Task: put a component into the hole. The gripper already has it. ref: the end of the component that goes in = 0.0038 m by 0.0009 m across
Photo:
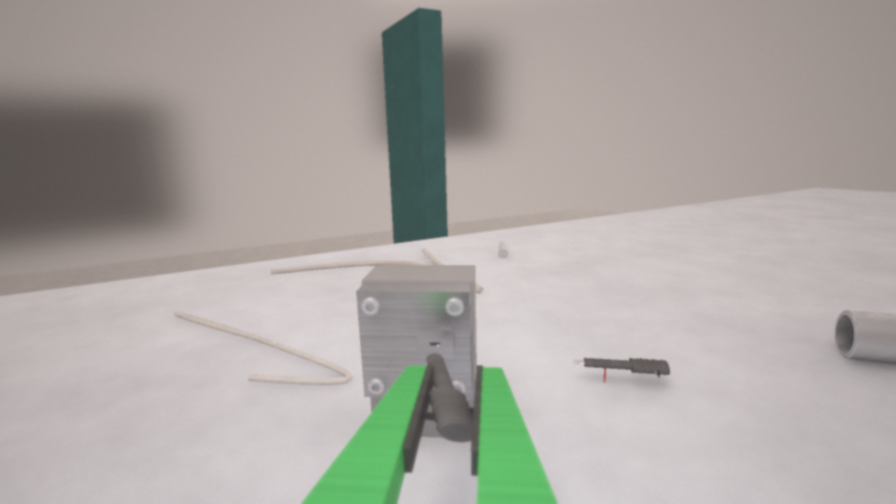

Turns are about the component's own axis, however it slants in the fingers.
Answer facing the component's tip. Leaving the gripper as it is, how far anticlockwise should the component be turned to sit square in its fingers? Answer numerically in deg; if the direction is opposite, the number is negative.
-18

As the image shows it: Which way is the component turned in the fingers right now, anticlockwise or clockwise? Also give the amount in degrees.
18° clockwise

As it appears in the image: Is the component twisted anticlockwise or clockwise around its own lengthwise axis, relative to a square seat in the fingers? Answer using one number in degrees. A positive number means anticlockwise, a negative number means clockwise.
-18
